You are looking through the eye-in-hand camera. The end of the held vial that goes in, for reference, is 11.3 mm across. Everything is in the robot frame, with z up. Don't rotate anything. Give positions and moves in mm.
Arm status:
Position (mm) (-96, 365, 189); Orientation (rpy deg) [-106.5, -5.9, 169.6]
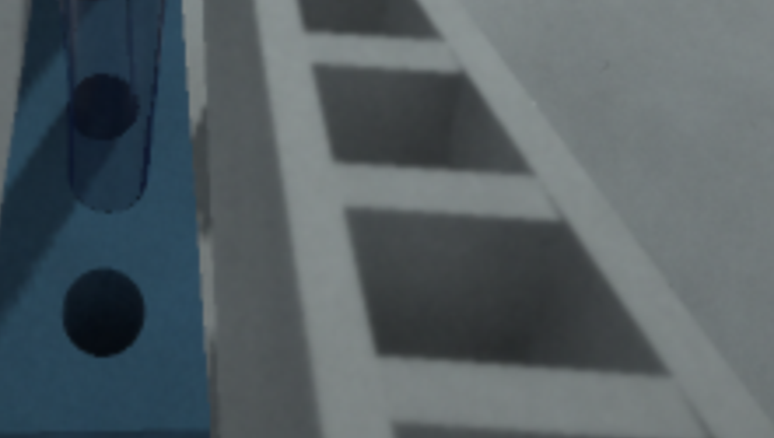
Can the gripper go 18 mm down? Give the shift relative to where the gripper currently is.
(0, 0, -18)
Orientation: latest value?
[-106.5, -5.9, 169.6]
